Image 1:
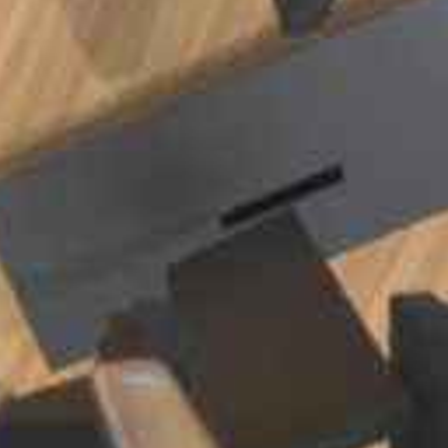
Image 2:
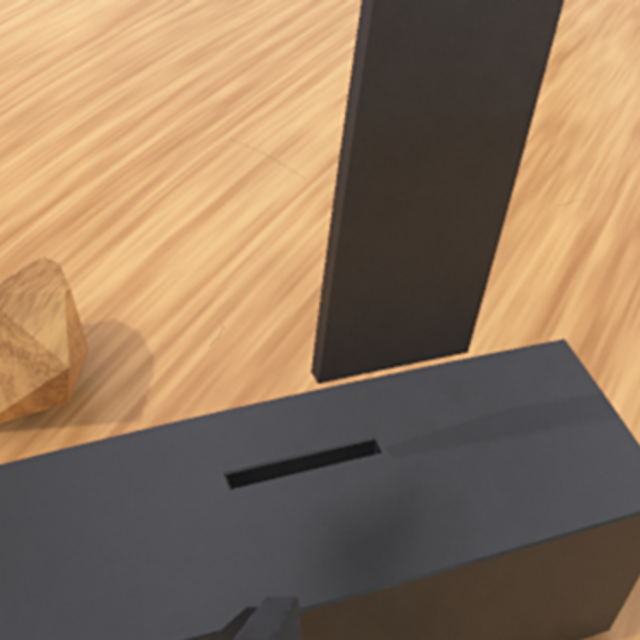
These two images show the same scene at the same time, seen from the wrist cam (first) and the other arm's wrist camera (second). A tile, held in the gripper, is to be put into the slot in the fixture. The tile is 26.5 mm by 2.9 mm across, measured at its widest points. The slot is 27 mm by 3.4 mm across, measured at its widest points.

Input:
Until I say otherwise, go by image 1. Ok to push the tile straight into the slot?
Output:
Not yet. Tilt the tile's tail end 4° to the right and 2° toward the top of the picture, pivoting on its tip. Turn it 4° clockwise, as seen from its tail end. Move the tile 12.8 mm to the right and 5.7 mm toward the top of the picture. Then guide it straight in.

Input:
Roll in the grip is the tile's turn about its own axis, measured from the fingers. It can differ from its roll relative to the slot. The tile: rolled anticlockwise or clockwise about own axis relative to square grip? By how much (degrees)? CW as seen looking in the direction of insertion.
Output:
anticlockwise, 26°
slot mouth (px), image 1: [281, 198]
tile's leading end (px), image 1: [231, 242]
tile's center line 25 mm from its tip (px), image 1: [242, 277]
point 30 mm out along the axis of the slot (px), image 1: [312, 224]
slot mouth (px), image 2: [304, 462]
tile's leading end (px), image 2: [391, 362]
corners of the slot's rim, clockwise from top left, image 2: [225, 473], [375, 437], [382, 451], [230, 488]
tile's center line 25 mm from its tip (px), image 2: [419, 231]
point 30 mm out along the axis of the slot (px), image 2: [307, 329]
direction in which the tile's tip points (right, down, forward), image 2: [-0.13, 0.63, 0.77]
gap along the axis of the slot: 19.5 mm
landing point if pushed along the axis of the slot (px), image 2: [382, 444]
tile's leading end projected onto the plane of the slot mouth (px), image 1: [218, 224]

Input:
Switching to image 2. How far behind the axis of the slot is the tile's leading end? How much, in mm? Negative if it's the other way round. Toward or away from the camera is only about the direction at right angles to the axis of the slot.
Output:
5.3

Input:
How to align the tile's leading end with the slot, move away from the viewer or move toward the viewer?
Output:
toward
